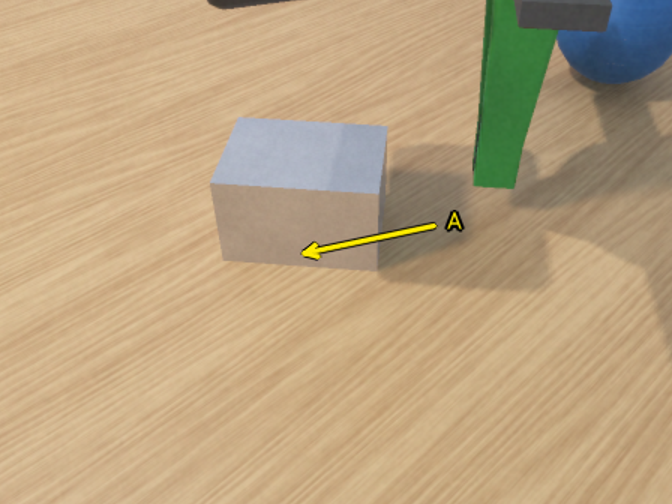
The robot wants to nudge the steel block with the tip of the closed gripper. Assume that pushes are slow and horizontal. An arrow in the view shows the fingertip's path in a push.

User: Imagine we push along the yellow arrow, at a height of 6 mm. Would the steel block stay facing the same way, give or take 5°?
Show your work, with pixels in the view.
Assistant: The push goes from (434, 225) to (304, 253).
In the view, it goes mostly left.
The center of mass is at (306, 192). Projected to the push's height, it's at (307, 216).
The push's line passes below the center of mass.
Pushing left, below the center of mass, turns it clockwise.
Answer: No.
